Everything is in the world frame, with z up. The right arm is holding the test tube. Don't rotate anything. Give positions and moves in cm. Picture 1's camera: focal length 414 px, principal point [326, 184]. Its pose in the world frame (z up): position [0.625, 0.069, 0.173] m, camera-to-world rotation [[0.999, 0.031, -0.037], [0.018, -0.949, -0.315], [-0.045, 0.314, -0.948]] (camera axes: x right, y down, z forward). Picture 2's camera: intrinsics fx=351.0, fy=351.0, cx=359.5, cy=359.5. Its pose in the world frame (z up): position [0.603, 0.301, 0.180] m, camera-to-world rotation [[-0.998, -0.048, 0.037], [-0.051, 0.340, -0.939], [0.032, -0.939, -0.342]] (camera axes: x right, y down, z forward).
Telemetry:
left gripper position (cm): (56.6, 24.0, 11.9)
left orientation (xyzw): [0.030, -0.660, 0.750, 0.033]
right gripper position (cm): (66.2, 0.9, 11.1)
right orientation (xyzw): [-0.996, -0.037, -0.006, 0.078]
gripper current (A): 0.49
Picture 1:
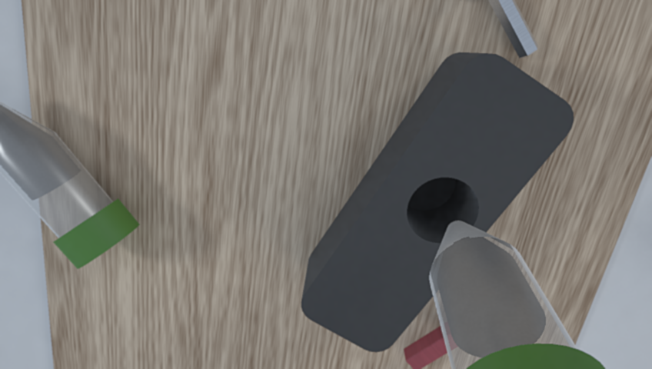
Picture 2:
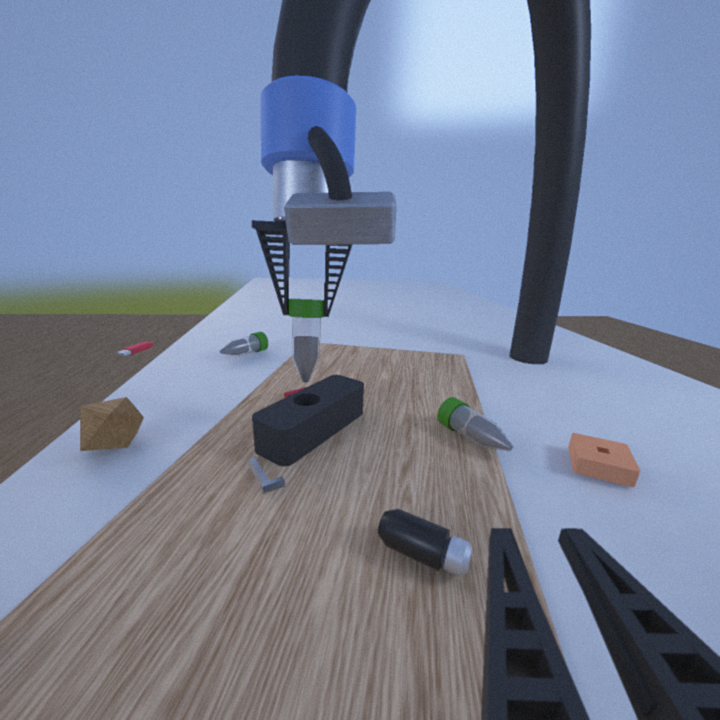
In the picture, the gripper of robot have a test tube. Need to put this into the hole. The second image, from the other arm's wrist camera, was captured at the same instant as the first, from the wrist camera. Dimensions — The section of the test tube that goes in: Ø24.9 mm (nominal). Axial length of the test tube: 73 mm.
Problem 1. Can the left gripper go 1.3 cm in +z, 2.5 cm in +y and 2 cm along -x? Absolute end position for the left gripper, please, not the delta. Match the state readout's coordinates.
(54.6, 26.5, 13.2)
